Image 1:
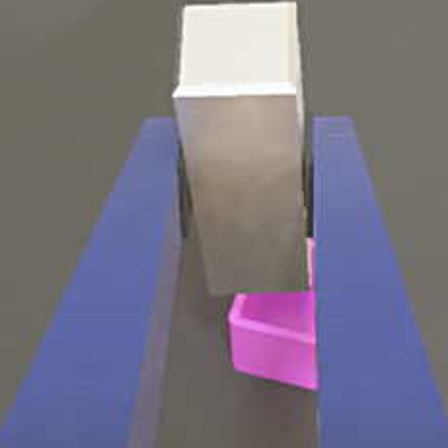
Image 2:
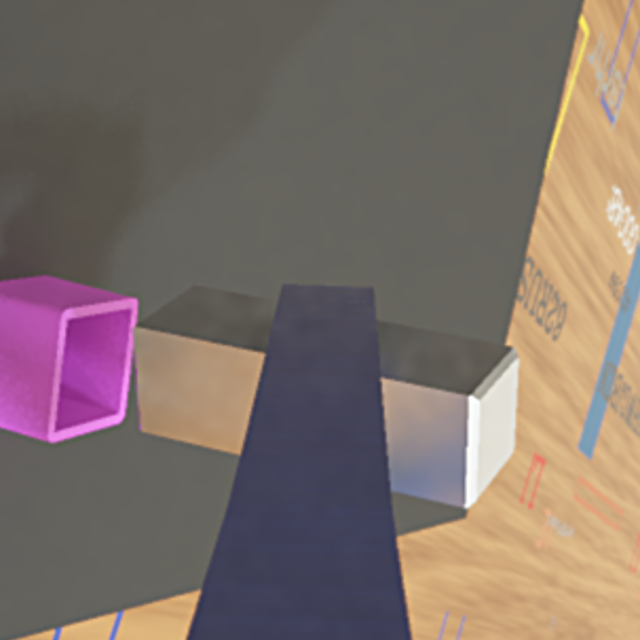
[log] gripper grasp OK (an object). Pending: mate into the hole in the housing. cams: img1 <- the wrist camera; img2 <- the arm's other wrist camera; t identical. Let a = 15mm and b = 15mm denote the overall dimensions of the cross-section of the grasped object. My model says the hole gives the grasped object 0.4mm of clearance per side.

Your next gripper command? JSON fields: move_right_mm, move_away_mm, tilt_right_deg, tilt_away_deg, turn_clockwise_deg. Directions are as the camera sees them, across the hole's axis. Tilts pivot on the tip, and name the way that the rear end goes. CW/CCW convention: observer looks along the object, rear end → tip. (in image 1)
{"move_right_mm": 5.8, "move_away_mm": 1.4, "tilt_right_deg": 2, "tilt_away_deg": -1, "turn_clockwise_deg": 16}
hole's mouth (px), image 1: (299, 287)
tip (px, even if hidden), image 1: (261, 254)
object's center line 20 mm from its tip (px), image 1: (251, 175)
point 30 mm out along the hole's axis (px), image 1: (298, 178)
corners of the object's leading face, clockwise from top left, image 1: (218, 220), (304, 217), (305, 290), (216, 293)
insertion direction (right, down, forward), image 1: [0.00, 0.58, 0.81]
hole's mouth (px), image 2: (94, 368)
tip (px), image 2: (162, 355)
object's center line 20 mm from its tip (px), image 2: (297, 384)
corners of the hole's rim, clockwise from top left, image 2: (66, 319), (132, 307), (119, 413), (54, 432)
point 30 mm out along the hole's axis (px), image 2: (284, 421)
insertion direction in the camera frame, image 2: [-0.90, -0.24, 0.36]
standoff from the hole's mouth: 12 mm
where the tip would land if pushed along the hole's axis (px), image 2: (85, 335)
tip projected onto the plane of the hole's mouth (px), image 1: (263, 296)
